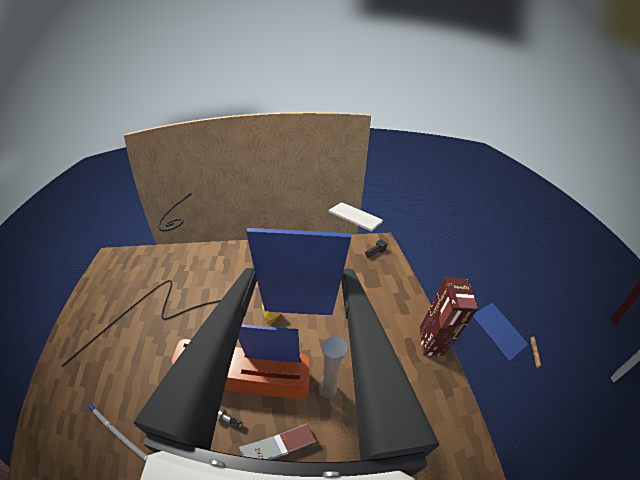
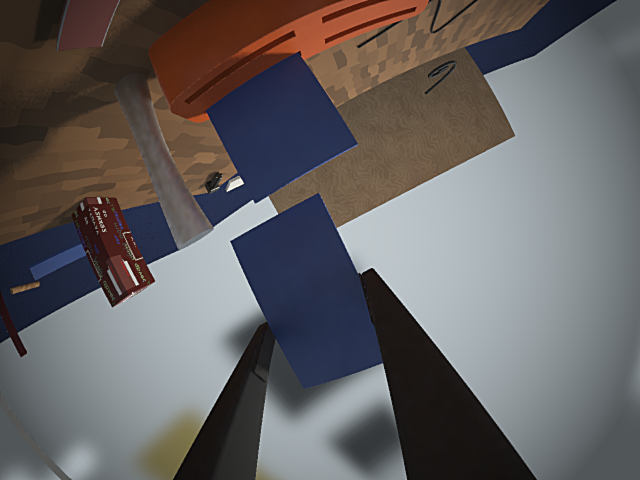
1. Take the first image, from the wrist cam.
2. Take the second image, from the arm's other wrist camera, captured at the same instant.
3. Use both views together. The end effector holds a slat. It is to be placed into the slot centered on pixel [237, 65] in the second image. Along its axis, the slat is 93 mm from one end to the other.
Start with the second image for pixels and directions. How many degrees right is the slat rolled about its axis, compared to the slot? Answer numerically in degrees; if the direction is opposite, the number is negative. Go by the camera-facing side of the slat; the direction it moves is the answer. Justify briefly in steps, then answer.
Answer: Across its leading end, its midline runs from (231, 240) to (319, 193)
Matched to the slot, that would run from (230, 241) to (319, 193)
So it's rolled about 1° left
Answer: -1
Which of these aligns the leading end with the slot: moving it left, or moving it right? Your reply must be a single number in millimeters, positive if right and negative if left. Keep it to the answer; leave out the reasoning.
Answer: 20.4
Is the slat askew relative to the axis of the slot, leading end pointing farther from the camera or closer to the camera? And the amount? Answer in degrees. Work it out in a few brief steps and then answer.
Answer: Leading end at (272, 218)
50 mm back along its center line: (313, 306)
If it were straight, that would be at (319, 299)
The difference has a component of 5.8 px closer to the camera
At about 0.64 px/mm, that's 5.8 / 0.64 = 9.1 mm
Its tail end leans asin(9.1 / 50) = 10° that way, so its leading end points farther from the camera
Answer: 10° farther
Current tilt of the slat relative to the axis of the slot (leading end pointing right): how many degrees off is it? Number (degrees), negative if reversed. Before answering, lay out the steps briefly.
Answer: Leading end at (272, 218)
50 mm back along its center line: (313, 306)
If it were straight, that would be at (319, 299)
The difference has a component of 7.4 px left
At about 1.9 px/mm, that's 7.4 / 1.9 = 3.9 mm
Its tail end leans asin(3.9 / 50) = 4° that way, so its leading end points right
Answer: 4
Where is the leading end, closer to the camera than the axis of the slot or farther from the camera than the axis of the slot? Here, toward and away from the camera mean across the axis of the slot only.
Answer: Farther
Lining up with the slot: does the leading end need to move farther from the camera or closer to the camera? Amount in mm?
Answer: 34.5 mm closer
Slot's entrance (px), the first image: (270, 374)
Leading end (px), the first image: (298, 312)
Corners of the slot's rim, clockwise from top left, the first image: (241, 369), (300, 375), (299, 379), (240, 373)
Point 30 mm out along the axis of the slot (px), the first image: (265, 361)
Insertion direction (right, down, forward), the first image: [-0.03, 0.80, 0.60]
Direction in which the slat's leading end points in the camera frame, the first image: [-0.07, 0.67, 0.74]
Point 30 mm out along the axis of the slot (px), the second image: (267, 116)
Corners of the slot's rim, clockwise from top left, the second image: (183, 101), (293, 30), (295, 36), (189, 104)
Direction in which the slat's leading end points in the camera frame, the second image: [-0.43, -0.90, 0.06]
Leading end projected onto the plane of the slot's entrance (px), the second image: (217, 117)
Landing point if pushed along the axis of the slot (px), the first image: (300, 350)
